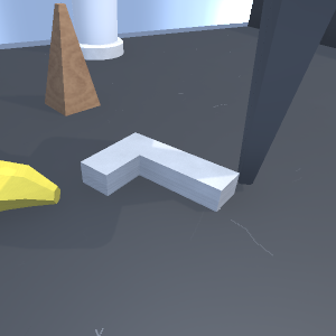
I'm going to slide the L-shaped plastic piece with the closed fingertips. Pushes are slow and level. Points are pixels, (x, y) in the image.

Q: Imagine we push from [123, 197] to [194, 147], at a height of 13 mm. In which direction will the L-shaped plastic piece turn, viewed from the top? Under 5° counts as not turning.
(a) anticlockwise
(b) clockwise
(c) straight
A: a
